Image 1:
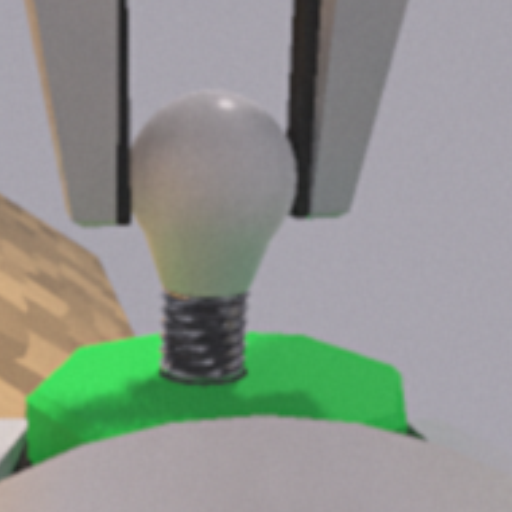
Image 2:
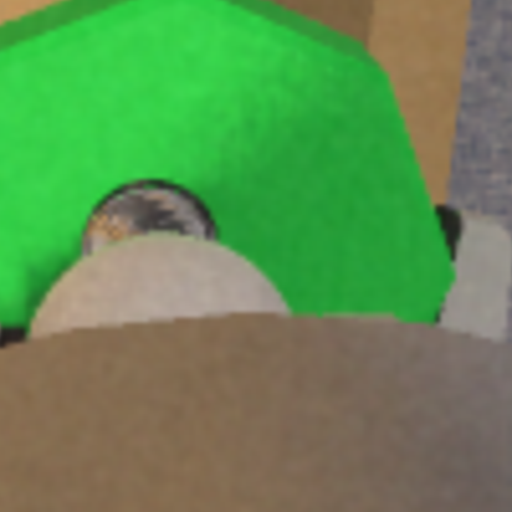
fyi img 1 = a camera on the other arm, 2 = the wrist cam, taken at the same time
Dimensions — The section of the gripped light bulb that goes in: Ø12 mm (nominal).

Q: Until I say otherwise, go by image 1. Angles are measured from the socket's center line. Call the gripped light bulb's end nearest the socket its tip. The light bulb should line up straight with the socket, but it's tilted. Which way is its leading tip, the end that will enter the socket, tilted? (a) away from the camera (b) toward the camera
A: a

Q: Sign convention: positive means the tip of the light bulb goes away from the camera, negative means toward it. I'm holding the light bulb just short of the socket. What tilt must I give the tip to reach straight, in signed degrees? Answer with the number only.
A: -5.1

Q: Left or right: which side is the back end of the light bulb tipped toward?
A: Right

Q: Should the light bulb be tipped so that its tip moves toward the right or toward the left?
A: Its tip should move toward the right.
